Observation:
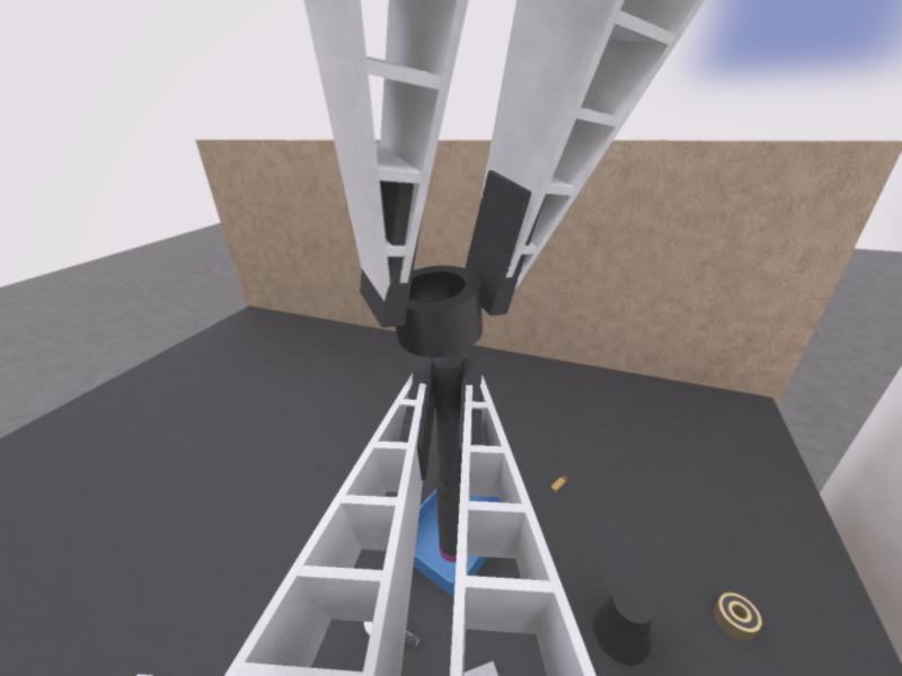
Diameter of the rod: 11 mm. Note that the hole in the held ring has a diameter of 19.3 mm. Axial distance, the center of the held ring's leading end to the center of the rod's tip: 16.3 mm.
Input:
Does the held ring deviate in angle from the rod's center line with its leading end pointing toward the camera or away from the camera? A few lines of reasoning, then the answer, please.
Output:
Leading end at (440, 331)
10 mm back along its center line: (436, 305)
If it were straight, that would be at (439, 304)
The difference has a component of 0.7 px toward the camera
At about 1.5 px/mm, that's 0.7 / 1.5 = 0.5 mm
Its tail end leans asin(0.5 / 10) = 3° that way, so its leading end points away from the camera
Answer: away

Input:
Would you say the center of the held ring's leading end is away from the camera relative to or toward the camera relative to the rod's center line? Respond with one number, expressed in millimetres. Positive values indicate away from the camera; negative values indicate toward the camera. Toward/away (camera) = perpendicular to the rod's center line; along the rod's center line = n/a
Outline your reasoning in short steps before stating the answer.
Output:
Leading end at (440, 331), rod at (448, 359)
Gap along the axis ≈ 16.3 mm
Pushed straight on, it lands at (441, 370)
Its miss has a component of 10.7 px toward the camera
Scale that way ≈ 1.68 px/mm
Offset = 10.7 / 1.68 = 6.4 mm
Answer: -6.4
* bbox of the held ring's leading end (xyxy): [397, 308, 482, 358]
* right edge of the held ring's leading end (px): (482, 327)
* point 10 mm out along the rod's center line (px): (447, 336)
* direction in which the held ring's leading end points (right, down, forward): [0.10, 0.81, 0.58]
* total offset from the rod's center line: 6.9 mm
